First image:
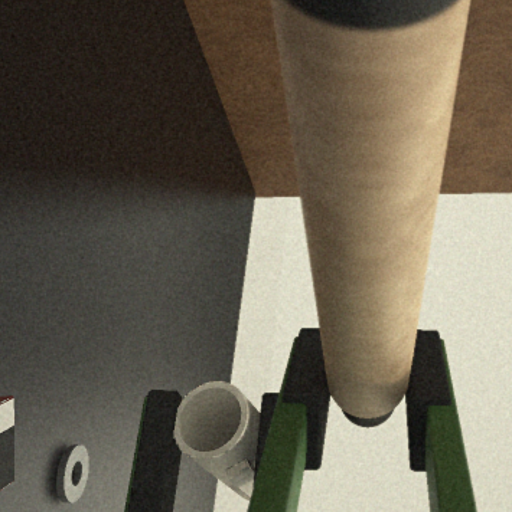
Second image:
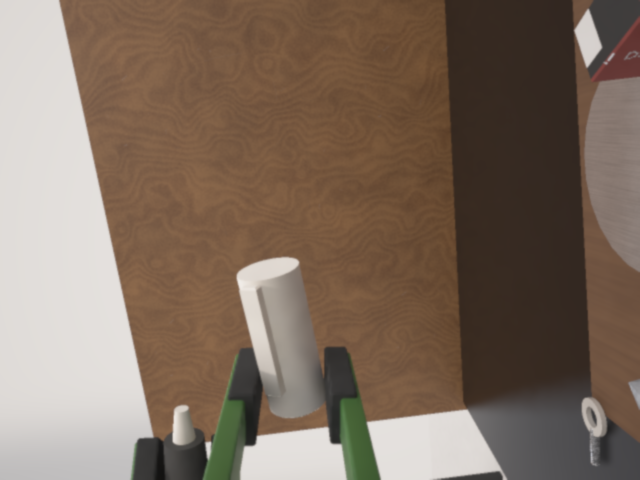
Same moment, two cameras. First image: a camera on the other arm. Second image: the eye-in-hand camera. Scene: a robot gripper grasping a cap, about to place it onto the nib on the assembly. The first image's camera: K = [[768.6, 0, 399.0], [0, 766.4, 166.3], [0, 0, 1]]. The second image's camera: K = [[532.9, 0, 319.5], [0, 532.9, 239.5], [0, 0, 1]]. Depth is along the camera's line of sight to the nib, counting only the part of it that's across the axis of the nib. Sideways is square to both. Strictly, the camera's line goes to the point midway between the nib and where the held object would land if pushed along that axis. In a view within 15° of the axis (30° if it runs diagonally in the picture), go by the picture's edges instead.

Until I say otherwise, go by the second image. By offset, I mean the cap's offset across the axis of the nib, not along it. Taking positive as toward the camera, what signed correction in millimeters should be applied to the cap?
-6.2 mm
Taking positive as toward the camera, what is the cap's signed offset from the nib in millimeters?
+6.2 mm
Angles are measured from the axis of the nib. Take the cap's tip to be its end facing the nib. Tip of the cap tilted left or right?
Right
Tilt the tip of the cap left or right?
Left
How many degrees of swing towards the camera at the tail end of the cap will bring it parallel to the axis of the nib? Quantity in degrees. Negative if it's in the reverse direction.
-2
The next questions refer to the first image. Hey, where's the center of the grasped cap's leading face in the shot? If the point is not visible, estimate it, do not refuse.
[210, 418]
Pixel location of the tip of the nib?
[367, 410]
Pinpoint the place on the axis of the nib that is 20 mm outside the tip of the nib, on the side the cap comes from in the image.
[367, 432]
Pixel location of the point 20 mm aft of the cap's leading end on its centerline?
[238, 445]
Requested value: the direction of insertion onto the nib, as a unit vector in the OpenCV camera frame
[0.04, -0.53, -0.85]
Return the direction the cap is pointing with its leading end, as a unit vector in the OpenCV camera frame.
[-0.13, -0.57, -0.81]
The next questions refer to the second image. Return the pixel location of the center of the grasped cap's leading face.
[298, 400]
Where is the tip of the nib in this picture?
[181, 408]
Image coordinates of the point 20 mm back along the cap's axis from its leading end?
[283, 336]
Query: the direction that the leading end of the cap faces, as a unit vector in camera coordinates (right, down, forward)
[0.19, 0.94, 0.27]
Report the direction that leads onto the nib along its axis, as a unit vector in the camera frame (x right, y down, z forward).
[0.03, 0.98, 0.21]
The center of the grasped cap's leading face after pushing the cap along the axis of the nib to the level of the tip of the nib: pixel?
[298, 406]
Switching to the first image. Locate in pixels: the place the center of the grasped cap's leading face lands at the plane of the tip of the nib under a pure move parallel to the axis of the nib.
[208, 416]
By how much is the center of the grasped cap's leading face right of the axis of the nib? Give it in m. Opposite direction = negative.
-0.0311
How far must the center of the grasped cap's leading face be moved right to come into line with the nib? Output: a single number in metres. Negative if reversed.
0.0311
